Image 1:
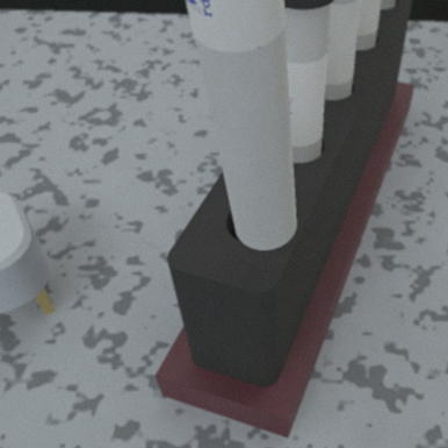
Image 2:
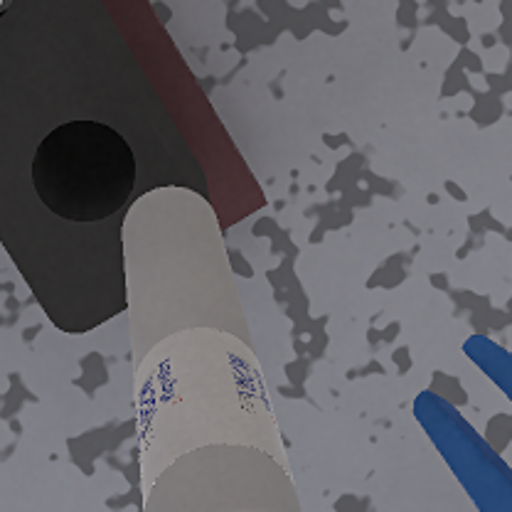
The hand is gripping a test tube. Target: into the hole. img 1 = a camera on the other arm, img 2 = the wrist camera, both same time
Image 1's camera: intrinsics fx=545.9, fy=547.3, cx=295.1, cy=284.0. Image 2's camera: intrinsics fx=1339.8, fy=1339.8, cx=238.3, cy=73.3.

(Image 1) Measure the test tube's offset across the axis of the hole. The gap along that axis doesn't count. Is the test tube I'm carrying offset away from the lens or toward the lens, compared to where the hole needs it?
It's offset toward the lens.
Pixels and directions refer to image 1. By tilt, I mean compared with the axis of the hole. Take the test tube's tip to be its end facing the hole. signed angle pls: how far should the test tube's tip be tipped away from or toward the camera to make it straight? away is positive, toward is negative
-6.9°
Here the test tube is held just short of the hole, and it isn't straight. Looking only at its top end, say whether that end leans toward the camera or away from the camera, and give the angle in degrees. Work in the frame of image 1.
Toward the camera, 6.9°
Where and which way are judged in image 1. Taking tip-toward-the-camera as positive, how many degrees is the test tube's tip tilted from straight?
-6.9 degrees
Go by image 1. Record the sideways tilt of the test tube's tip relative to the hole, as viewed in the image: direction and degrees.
Right, 3.6°
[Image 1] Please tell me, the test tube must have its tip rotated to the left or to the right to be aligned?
To the left.
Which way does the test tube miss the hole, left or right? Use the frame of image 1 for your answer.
right
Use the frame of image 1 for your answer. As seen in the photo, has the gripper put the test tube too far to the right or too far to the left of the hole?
It has put it too far to the right.
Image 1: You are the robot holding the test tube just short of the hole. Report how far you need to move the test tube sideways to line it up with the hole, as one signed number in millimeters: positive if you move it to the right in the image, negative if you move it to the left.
-2.8 mm
